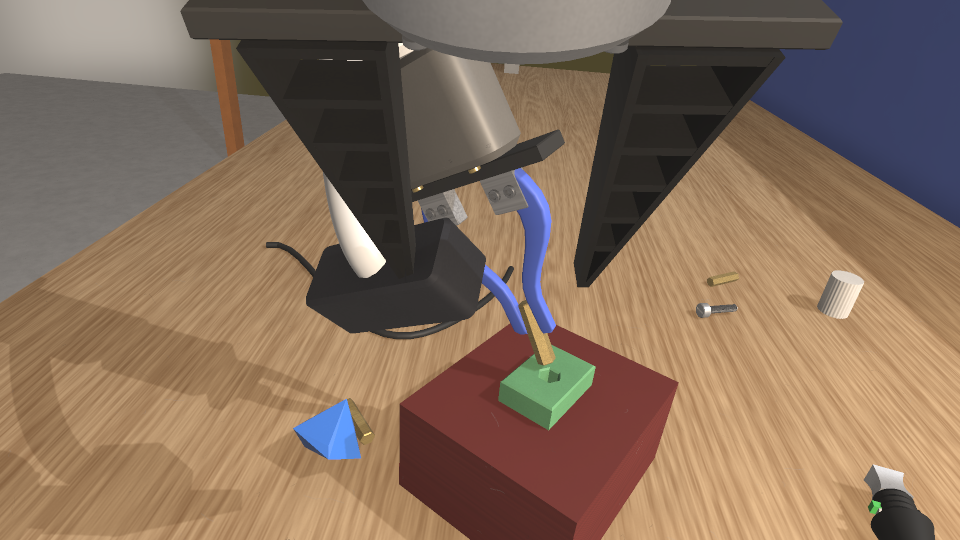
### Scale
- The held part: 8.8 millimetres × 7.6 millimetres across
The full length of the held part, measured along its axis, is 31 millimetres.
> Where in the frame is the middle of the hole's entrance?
(549, 374)

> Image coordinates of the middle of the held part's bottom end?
(547, 361)

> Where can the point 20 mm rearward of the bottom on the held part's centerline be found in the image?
(533, 322)

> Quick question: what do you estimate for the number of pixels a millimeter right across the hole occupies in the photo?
2.2

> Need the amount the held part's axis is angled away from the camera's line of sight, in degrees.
68°

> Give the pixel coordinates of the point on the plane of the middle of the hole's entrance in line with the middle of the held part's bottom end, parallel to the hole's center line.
(546, 367)

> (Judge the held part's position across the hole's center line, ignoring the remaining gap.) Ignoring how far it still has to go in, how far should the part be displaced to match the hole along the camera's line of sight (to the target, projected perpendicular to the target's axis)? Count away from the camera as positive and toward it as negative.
-5 mm

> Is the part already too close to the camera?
No

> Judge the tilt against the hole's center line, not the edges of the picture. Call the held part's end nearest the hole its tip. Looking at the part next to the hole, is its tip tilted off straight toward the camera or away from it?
Its tip is tilted off toward the camera.

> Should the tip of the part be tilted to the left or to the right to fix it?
The tip should be tilted to the left.

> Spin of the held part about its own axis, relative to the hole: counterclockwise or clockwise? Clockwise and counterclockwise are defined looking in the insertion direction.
clockwise
